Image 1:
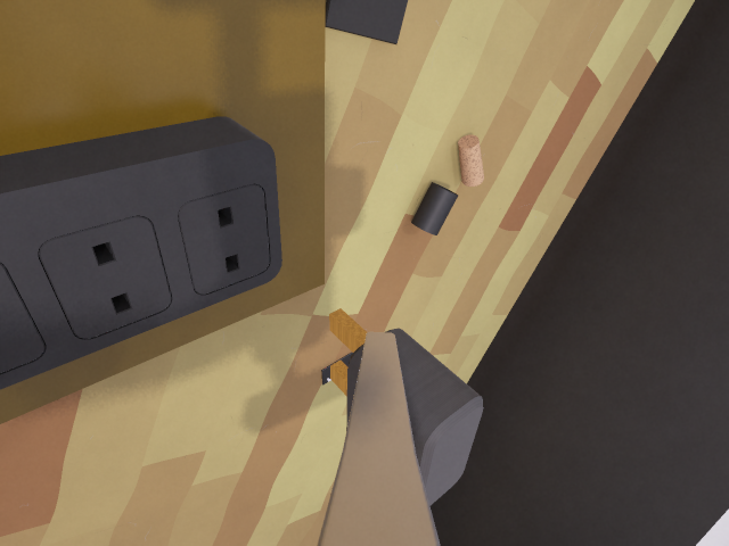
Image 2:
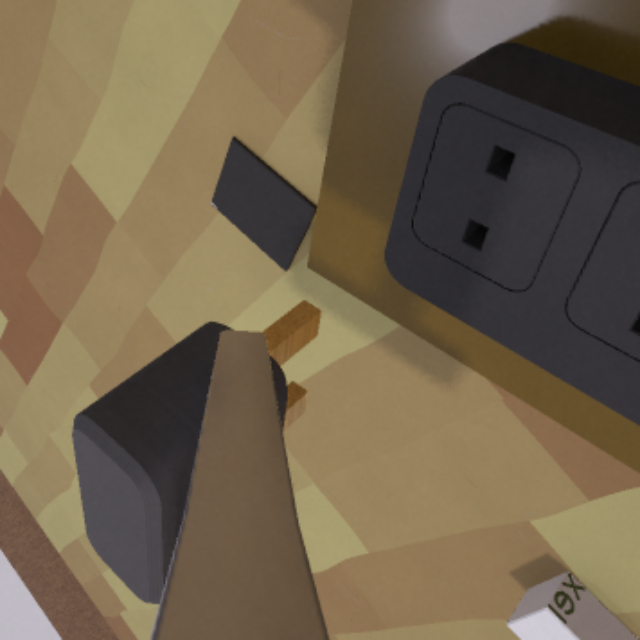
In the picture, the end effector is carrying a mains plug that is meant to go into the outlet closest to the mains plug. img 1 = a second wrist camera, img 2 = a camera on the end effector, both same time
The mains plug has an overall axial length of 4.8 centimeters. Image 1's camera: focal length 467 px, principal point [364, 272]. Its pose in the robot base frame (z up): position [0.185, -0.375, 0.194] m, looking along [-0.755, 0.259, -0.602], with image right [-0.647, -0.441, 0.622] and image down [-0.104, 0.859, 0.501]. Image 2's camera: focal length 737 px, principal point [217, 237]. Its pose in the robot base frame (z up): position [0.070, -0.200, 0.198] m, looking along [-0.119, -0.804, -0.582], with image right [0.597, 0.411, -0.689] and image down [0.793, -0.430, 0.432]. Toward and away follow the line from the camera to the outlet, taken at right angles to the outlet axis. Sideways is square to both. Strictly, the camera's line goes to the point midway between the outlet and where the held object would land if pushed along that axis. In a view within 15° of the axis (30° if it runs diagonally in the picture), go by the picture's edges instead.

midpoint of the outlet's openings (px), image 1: [229, 241]
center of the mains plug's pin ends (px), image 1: [334, 344]
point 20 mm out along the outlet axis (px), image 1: [253, 266]
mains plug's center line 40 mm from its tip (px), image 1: [428, 438]
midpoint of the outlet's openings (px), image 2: [487, 200]
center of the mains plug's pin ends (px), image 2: [306, 357]
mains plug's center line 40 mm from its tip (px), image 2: [149, 489]
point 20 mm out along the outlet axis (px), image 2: [445, 235]
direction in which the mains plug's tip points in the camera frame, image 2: [0.69, -0.43, 0.58]
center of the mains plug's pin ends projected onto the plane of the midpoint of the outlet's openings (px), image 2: [484, 206]
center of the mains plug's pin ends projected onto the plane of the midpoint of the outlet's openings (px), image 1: [229, 237]

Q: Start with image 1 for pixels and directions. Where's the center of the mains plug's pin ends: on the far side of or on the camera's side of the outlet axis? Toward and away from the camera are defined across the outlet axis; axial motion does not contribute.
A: camera's side

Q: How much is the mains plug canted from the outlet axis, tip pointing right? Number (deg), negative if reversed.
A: 0

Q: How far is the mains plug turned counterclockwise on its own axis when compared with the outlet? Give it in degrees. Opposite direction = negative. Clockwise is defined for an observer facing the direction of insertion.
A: 1

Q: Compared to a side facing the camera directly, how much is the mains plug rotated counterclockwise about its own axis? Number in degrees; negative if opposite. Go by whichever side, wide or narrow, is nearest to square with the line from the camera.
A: -28

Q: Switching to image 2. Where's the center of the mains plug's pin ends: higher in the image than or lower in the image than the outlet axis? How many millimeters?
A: lower, 1 mm
